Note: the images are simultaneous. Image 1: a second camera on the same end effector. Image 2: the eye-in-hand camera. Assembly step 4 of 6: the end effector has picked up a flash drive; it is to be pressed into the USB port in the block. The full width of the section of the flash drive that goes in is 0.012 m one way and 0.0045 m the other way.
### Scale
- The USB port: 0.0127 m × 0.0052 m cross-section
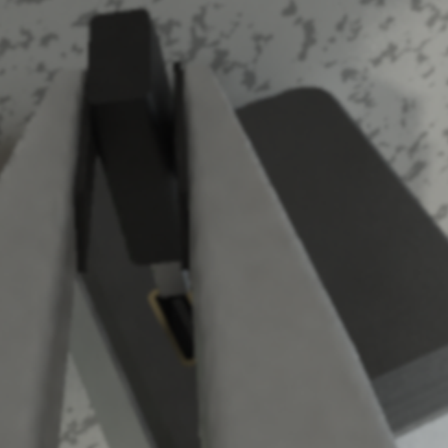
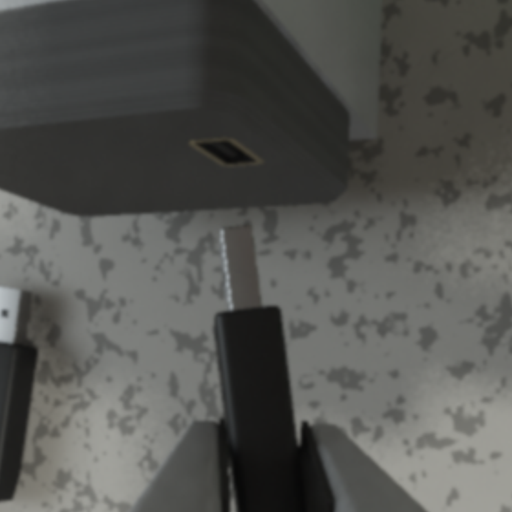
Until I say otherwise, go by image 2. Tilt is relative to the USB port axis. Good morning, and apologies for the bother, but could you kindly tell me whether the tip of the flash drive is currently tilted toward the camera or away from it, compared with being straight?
Away

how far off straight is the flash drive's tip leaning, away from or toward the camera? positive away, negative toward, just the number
+3°

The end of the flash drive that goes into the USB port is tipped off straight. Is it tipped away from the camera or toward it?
away

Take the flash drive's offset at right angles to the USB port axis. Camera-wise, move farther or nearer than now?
Nearer

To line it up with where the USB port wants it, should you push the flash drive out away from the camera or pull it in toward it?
Pull in

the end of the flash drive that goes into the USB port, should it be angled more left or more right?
right

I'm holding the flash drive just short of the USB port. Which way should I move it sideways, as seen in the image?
Left.

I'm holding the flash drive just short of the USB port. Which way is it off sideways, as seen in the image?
Right.
